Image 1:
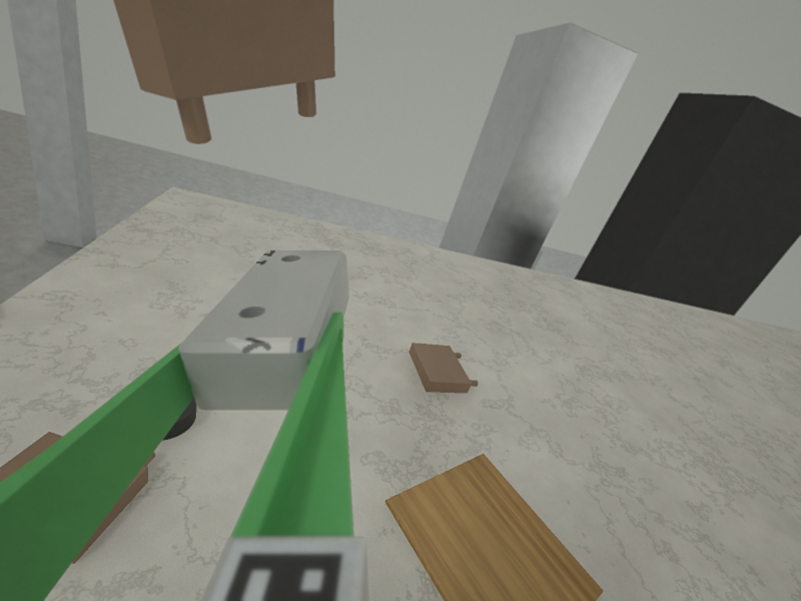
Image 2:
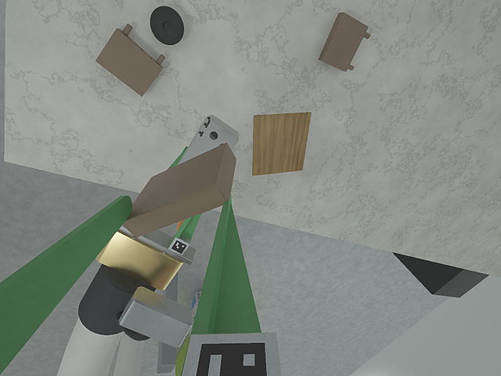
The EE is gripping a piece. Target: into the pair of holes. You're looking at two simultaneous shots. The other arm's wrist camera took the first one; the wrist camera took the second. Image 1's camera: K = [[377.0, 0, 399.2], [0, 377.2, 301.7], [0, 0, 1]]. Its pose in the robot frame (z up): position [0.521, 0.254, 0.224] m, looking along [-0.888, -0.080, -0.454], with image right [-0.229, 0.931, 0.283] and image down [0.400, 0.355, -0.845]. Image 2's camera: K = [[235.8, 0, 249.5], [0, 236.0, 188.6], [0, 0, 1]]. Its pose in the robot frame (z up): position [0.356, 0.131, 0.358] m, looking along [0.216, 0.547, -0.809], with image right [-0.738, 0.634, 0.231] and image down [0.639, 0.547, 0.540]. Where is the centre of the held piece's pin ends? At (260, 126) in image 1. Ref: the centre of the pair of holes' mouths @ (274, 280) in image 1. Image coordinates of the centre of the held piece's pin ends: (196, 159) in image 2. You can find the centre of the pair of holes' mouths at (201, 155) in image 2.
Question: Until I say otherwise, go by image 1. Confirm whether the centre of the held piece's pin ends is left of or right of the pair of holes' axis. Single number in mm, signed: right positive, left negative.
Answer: 3.3
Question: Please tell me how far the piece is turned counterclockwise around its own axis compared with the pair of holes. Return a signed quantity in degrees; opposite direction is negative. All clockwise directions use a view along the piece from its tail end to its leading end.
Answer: -29
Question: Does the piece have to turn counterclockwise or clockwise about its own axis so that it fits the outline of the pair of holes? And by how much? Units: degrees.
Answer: Counterclockwise, 29°
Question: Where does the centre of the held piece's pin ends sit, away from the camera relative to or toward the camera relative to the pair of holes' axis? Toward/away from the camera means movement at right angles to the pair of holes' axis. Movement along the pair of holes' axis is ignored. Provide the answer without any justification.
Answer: Away
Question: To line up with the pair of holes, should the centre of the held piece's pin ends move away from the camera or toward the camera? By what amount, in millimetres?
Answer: Toward, 11.3 mm
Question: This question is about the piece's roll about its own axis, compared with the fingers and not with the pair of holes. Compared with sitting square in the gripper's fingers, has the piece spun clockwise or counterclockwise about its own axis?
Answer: Counterclockwise
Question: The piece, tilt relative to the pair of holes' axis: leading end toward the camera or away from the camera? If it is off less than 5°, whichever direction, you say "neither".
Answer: Away
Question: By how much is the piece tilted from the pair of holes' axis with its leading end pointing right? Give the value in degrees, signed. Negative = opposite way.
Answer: -1
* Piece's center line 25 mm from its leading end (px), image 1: (246, 26)
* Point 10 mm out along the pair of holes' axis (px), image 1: (269, 252)
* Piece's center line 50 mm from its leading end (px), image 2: (176, 204)
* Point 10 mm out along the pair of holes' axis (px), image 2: (199, 158)
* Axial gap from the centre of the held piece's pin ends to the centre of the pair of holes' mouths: 46.8 mm
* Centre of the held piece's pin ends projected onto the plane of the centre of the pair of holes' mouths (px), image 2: (207, 144)
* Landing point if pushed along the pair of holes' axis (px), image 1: (282, 267)
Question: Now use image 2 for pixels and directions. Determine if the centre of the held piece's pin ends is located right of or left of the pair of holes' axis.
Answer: Right
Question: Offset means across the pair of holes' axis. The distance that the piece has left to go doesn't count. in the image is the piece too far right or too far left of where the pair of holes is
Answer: too far right
